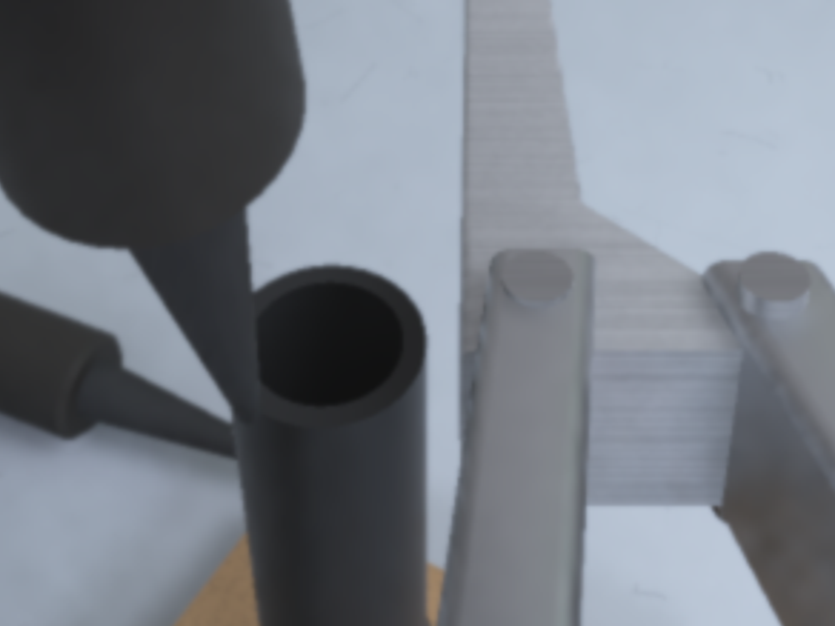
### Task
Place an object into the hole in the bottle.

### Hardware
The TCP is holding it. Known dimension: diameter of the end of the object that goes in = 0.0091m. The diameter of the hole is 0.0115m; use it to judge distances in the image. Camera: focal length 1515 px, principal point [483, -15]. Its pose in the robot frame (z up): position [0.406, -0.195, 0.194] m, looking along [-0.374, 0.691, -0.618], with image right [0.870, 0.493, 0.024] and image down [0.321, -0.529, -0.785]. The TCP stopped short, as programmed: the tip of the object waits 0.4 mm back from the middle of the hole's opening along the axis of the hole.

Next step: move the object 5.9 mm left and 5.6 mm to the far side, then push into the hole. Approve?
No. That move goes the wrong way. Swing the object's top 4.5° right and 12.1° to the far side, pivoting on its bottom. Move the object 5.9 mm right and 5.6 mm to the far side. Then guide it straight in.
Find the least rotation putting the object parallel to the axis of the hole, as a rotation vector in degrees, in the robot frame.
[-12, -4, 0]
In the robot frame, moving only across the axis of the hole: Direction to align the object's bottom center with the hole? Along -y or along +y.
+y
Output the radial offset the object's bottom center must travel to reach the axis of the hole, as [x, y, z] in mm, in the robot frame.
[1.1, 8.1, 0.0]
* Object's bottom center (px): [248, 411]
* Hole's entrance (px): [326, 341]
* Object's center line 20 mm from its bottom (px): [203, 275]
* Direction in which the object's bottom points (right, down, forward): [0.02, 0.63, 0.78]
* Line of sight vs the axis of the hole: 38.7°
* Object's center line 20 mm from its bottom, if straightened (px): [225, 215]
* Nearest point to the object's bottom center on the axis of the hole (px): [325, 338]
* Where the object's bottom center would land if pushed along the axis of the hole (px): [249, 414]
